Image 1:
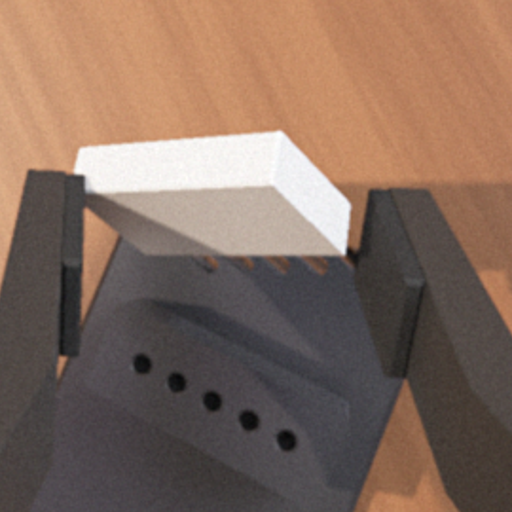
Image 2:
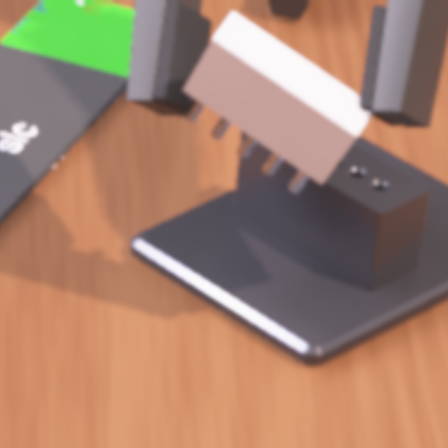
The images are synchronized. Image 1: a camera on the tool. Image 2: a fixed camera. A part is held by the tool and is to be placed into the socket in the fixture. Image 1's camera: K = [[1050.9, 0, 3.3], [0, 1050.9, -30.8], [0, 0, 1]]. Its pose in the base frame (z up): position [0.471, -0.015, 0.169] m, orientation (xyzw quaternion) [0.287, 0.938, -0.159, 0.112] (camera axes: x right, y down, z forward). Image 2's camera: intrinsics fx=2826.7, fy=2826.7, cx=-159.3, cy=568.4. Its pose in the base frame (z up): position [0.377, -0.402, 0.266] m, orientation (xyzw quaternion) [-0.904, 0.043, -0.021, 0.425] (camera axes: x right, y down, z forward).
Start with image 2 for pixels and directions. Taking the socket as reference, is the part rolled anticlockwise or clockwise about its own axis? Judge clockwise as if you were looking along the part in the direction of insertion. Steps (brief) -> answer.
Across its leading end, its midline runs from (186, 113) to (300, 190)
Matched to the socket, that would run from (201, 98) to (284, 205)
So it's rolled about 20° anticlockwise
Answer: anticlockwise
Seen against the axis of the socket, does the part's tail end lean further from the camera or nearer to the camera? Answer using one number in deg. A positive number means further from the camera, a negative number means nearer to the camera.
-31
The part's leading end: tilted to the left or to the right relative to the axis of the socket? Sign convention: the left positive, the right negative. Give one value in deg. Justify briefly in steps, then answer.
Leading end at (243, 152)
20 mm back along its center line: (280, 95)
If it were straight, that would be at (254, 41)
The difference has a component of 31.9 px to the right
At about 6.48 px/mm, that's 31.9 / 6.48 = 4.9 mm
Its tail end leans asin(4.9 / 20) = 14° that way, so its leading end points to the left
Answer: 14
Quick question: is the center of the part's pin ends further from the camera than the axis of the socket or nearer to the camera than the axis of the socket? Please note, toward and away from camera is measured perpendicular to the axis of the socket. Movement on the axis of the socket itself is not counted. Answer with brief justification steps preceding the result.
Leading end at (243, 152), socket at (334, 160)
Gap along the axis ≈ 8.2 mm
Pushed straight in, it lands at (238, 195)
Its miss has a component of 44.4 px nearer to the camera
Scale that way ≈ 3.19 px/mm
Offset = 44.4 / 3.19 = 13.9 mm
Answer: nearer
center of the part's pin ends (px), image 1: (282, 266)
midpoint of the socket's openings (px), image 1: (212, 402)
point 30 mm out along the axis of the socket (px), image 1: (178, 444)
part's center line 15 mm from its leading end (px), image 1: (223, 214)
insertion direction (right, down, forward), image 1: [0.30, 0.23, 0.92]
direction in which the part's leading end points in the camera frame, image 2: [-0.15, 0.29, 0.94]
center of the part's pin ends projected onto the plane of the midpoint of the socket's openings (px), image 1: (285, 264)
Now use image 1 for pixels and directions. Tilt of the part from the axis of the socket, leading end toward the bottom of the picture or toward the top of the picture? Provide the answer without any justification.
down
